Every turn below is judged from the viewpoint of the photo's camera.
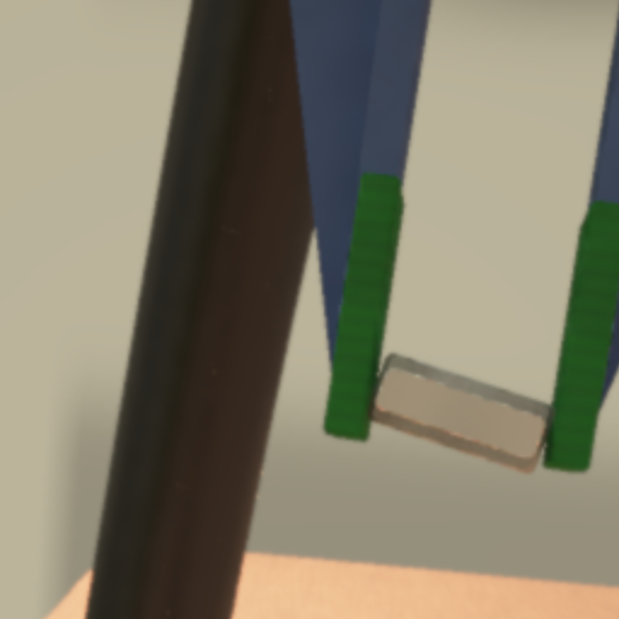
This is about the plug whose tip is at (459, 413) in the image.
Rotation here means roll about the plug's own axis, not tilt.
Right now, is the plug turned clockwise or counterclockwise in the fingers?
clockwise

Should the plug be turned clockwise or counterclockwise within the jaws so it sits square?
counterclockwise
